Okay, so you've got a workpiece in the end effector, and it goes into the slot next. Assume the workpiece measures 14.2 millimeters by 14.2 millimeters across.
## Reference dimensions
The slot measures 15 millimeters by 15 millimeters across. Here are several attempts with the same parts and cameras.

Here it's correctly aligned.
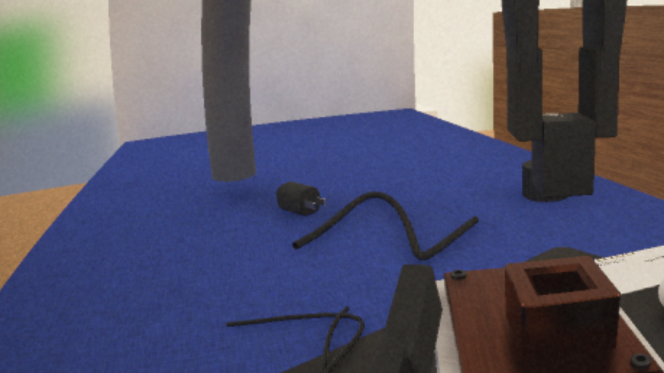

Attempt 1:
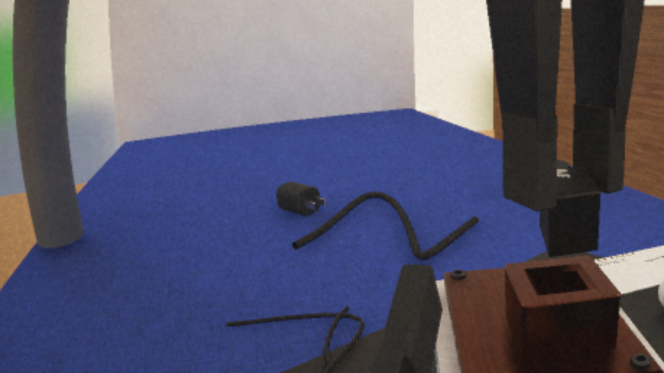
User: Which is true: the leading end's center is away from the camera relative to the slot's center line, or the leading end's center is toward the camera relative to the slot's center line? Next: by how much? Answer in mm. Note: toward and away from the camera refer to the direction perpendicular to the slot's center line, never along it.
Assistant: 1.2 mm away

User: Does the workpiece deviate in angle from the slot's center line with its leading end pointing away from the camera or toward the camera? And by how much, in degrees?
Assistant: 17° away

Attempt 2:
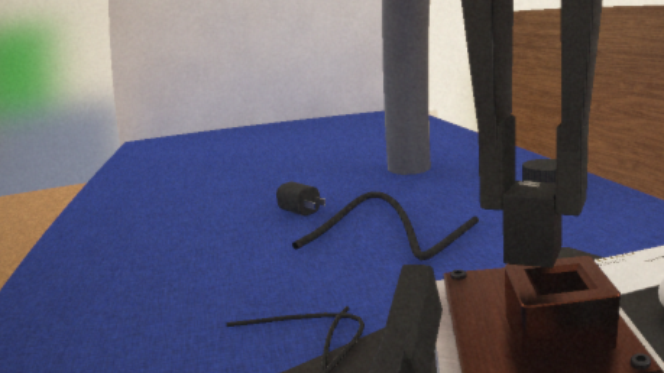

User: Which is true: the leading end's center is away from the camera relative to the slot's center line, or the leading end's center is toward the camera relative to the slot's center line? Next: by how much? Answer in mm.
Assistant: 2.2 mm toward

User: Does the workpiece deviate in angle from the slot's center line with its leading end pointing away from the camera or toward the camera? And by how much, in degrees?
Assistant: 0°
